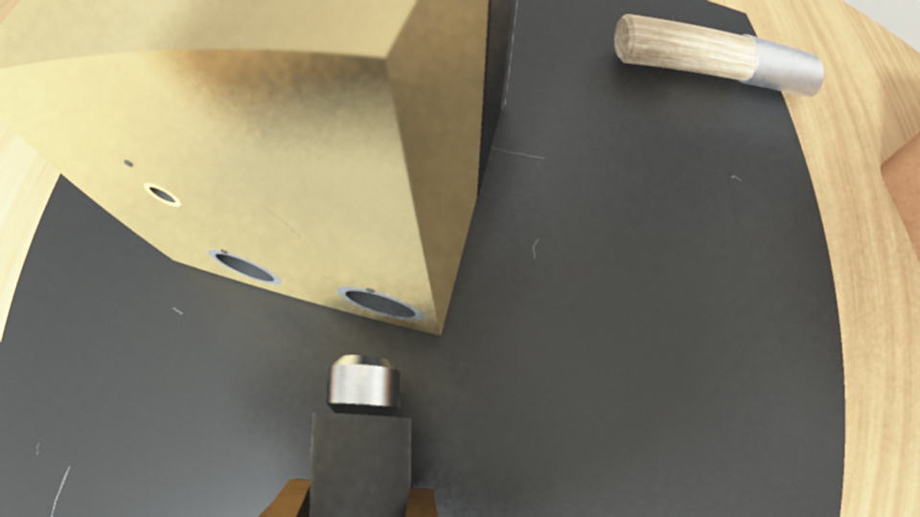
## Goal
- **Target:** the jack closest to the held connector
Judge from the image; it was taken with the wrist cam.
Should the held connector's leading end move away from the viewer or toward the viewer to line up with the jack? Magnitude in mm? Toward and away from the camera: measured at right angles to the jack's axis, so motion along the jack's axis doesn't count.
3.9 mm toward

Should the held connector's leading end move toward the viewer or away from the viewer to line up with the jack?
toward

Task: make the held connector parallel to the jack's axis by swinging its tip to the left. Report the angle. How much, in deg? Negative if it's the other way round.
-13

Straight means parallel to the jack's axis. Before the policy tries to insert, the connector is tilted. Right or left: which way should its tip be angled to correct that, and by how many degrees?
Right, 13 degrees

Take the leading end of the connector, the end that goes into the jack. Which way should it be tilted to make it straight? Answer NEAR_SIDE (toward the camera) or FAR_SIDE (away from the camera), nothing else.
NEAR_SIDE
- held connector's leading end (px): (364, 360)
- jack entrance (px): (380, 304)
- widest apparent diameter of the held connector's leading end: 50 px
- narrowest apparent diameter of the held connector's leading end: 8 px
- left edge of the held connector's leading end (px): (339, 358)
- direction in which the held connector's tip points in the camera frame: [0.00, -0.92, 0.39]
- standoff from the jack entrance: 13.7 mm
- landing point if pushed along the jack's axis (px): (380, 308)
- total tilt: 14°
